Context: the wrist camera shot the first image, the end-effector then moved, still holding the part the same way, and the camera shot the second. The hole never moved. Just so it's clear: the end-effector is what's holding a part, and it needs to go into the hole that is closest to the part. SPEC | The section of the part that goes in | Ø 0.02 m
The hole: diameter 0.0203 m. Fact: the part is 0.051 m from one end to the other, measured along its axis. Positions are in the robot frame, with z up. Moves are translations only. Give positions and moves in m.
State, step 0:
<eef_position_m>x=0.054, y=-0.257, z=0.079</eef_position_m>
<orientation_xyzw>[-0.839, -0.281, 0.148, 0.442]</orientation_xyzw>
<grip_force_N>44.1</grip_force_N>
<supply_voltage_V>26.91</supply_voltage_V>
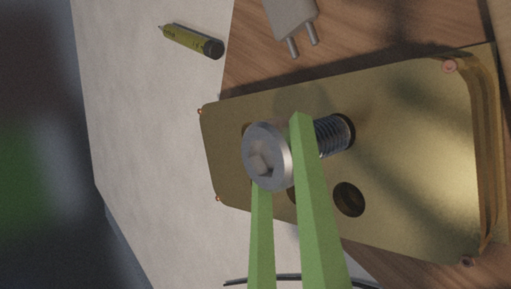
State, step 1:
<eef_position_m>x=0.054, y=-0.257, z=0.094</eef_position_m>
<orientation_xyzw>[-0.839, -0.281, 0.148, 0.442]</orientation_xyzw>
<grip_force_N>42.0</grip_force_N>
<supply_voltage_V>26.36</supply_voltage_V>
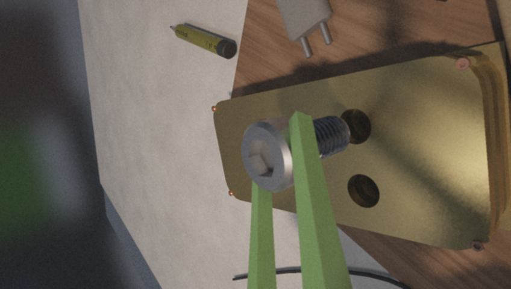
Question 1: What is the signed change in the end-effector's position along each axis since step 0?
x=0.000, y=0.000, z=0.015
